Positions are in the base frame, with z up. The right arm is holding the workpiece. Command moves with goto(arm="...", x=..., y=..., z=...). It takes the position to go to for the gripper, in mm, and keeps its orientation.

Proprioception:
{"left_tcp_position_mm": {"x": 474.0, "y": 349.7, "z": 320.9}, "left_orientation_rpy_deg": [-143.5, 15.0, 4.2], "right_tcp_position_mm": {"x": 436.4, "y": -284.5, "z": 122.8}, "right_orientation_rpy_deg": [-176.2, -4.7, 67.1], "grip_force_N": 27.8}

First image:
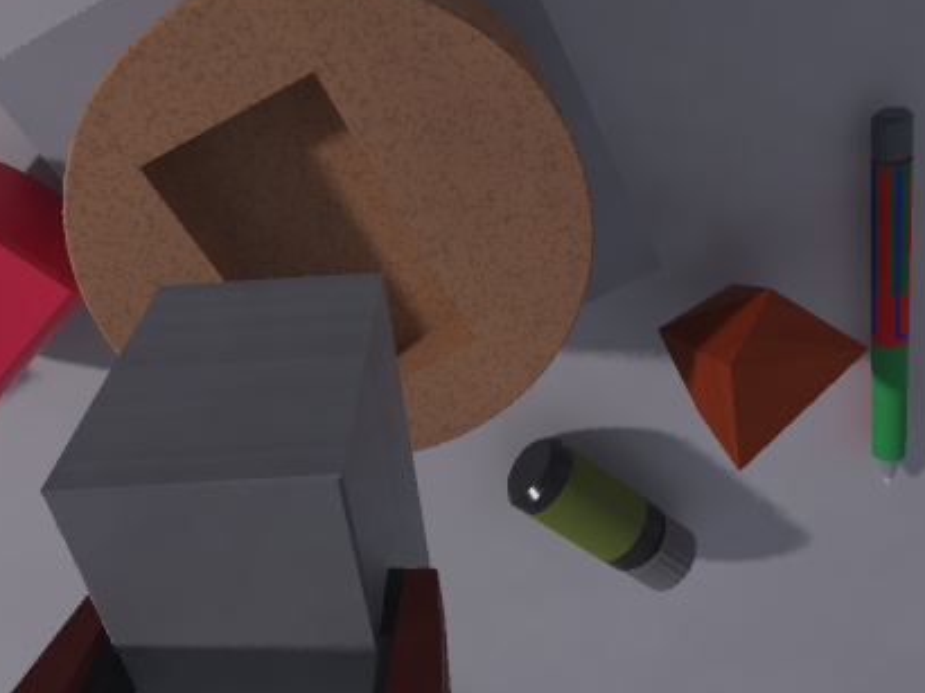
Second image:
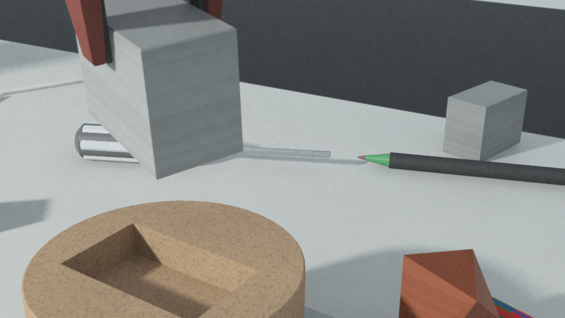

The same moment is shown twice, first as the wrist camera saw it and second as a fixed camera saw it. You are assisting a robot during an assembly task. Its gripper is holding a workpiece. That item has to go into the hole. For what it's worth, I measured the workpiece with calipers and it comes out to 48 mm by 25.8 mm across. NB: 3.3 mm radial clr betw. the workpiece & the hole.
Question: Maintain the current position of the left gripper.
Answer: goto(arm="left", x=474.0, y=349.7, z=320.9)
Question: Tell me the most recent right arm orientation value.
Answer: [-176.2, -4.7, 67.1]
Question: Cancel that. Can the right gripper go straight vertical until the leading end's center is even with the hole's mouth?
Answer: goto(arm="right", x=436.4, y=-284.5, z=75.9)
